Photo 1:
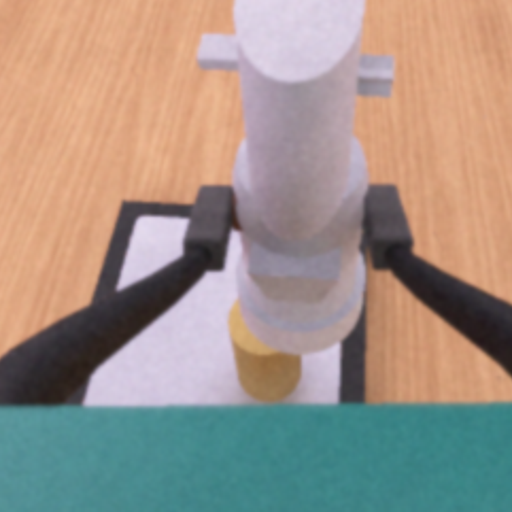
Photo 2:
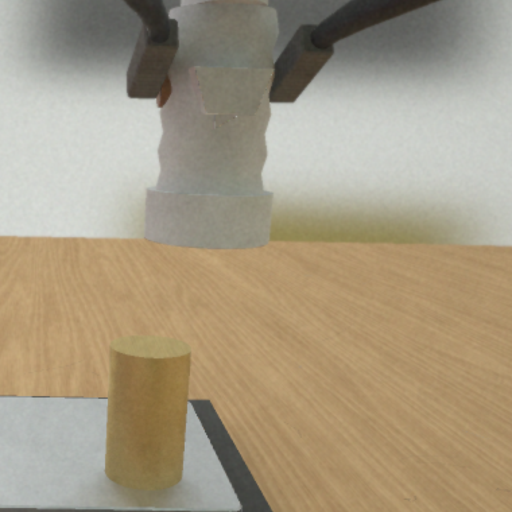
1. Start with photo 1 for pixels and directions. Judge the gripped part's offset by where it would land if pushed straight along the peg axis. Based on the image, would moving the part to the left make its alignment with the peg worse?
No

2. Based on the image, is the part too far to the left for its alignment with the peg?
No

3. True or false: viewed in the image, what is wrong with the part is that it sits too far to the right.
True

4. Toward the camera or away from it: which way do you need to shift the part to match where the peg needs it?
Away

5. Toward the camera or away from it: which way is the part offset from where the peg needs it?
Toward

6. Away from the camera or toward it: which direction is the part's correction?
Away from the camera.
